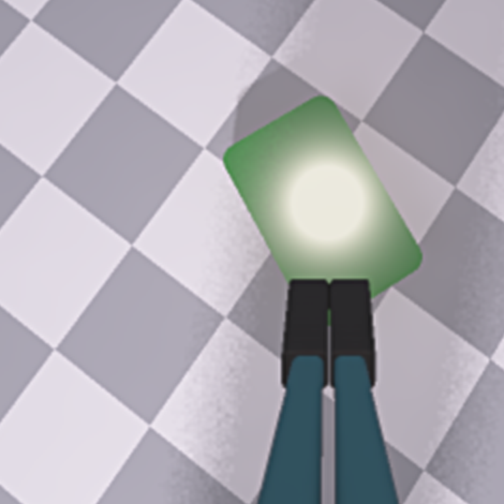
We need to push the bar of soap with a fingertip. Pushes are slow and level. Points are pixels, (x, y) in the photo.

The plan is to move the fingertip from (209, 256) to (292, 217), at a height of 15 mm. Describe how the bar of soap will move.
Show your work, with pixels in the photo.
In the photo, it goes mostly right.
The center of mass is at (321, 207).
The push's line passes through the center of mass.
Pushing right, through the center of mass, slides it with almost no turn.
Answer: It slides along with almost no turn.
